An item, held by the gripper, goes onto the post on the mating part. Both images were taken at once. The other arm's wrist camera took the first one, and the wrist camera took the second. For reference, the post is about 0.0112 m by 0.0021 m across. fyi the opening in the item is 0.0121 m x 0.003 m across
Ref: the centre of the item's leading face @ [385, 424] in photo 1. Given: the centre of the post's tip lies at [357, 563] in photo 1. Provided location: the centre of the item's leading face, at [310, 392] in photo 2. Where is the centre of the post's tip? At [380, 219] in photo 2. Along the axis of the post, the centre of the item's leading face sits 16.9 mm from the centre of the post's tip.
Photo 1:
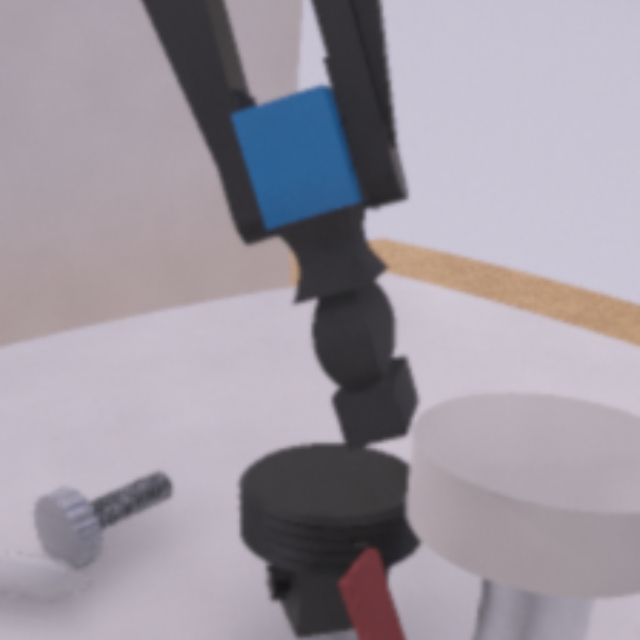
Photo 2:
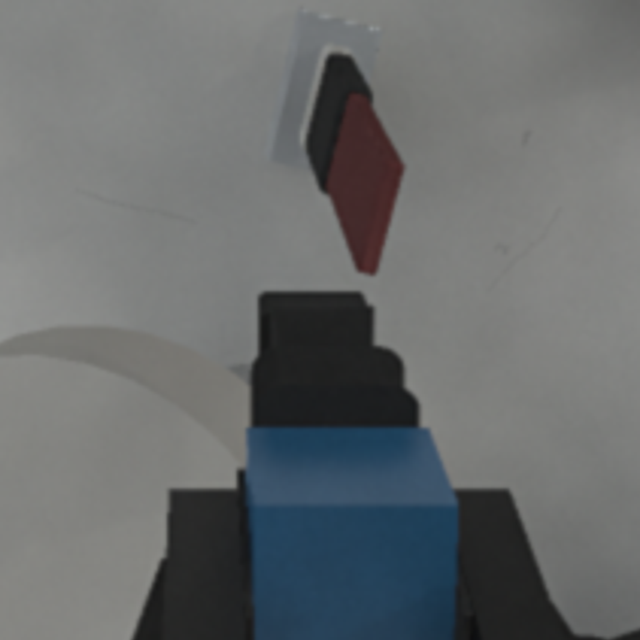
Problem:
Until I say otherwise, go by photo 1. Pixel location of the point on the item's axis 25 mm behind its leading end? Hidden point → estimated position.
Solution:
[339, 269]

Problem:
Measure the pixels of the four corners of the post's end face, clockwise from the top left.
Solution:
[366, 548], [373, 547], [347, 579], [340, 580]

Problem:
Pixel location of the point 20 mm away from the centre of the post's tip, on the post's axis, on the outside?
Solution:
[316, 440]

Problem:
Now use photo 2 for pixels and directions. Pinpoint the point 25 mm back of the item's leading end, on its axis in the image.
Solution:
[328, 480]

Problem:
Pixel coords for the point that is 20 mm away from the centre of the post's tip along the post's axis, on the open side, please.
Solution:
[404, 272]

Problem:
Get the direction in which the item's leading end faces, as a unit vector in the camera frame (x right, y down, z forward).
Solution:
[-0.01, -0.28, 0.96]

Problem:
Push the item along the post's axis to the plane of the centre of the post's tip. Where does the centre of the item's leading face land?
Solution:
[297, 339]

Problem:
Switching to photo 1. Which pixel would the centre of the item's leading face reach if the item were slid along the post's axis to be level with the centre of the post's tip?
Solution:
[415, 522]

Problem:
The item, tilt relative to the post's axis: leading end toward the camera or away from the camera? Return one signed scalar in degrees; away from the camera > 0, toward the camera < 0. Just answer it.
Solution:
2

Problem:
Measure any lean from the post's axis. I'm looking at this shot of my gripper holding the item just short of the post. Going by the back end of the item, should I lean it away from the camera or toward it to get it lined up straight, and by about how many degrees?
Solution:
Away from the camera, 2°

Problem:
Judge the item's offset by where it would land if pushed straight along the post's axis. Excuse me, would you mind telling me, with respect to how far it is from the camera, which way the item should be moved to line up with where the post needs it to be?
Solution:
Nearer the camera

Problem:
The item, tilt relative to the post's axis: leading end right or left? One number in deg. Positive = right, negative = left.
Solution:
0

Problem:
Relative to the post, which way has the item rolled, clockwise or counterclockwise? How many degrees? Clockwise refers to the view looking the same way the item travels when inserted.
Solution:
13° counterclockwise

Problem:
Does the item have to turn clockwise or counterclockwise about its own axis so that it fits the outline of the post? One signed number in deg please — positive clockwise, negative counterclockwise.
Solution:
13

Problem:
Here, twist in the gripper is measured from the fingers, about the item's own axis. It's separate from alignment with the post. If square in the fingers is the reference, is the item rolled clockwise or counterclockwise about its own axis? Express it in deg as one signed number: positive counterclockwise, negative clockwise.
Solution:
0

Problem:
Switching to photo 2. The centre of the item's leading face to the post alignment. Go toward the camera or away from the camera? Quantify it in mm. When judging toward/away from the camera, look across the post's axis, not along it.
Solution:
9 mm toward

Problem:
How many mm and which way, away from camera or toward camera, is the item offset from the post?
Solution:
9 mm away from the camera.
